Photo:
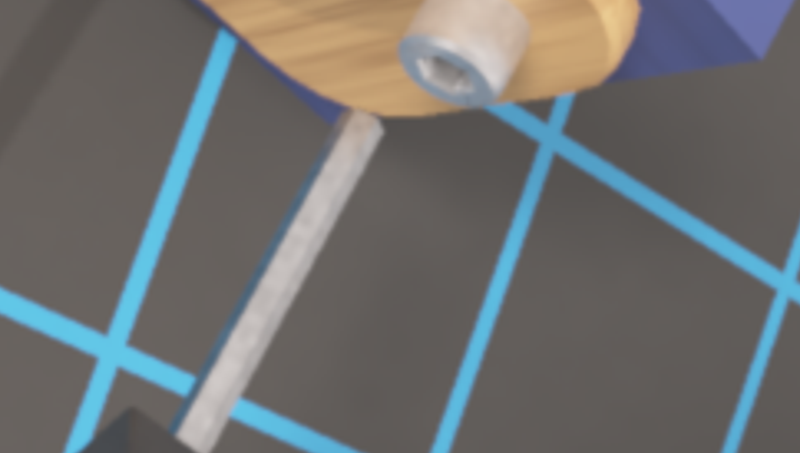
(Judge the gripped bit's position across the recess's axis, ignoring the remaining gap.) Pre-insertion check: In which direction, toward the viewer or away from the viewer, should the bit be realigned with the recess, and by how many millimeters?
Toward the viewer, 5.0 mm
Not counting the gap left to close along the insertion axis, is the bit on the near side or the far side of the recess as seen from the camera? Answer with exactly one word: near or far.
far
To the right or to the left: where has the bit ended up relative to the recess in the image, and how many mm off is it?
To the left, 3.4 mm
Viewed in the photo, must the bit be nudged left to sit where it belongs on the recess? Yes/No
No
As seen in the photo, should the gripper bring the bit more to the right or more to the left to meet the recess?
It should bring it more to the right.
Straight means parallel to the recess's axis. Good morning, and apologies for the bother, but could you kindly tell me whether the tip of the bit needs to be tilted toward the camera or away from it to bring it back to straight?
Toward
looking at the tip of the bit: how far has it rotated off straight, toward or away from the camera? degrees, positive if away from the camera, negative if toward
+2°
